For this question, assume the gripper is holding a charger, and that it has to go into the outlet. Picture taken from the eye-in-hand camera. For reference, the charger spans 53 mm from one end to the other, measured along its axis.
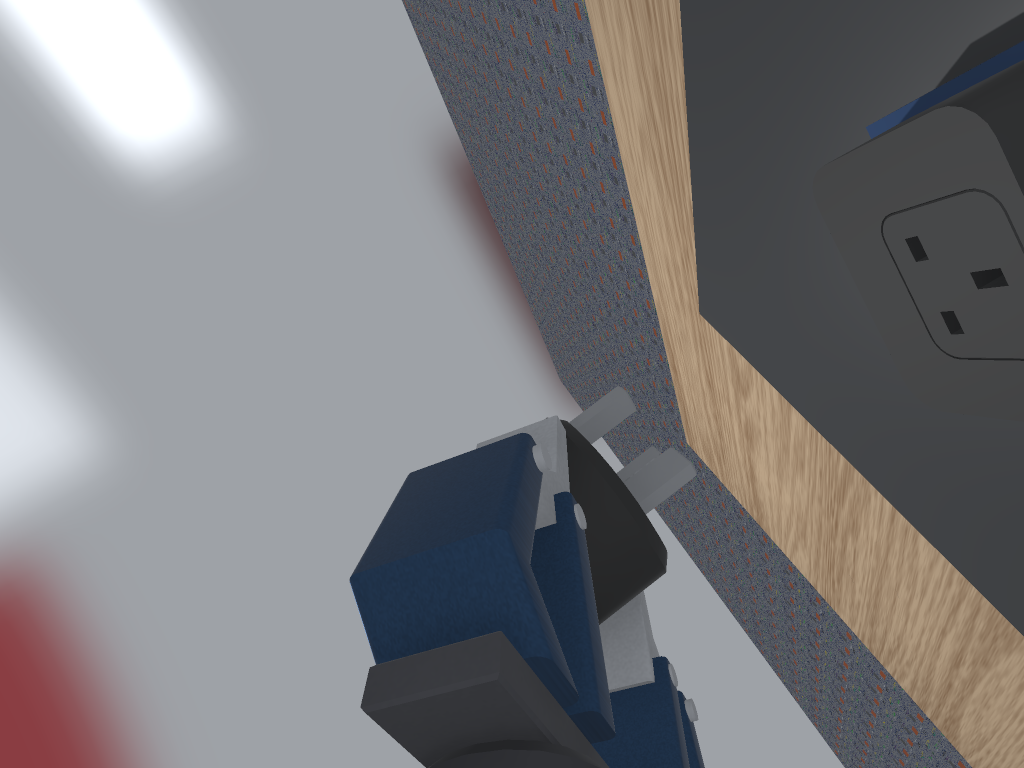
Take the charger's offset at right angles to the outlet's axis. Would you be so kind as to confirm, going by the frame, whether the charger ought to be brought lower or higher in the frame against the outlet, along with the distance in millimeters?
Lower, 2 mm
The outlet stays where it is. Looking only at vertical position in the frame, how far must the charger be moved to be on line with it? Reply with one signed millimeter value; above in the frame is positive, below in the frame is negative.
-2 mm
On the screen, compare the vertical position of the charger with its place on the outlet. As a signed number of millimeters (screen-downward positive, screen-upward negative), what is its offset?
-2 mm
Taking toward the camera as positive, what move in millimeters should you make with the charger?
-2 mm
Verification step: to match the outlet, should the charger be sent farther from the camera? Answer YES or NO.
YES
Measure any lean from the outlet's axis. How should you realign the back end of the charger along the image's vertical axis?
Tilt it up
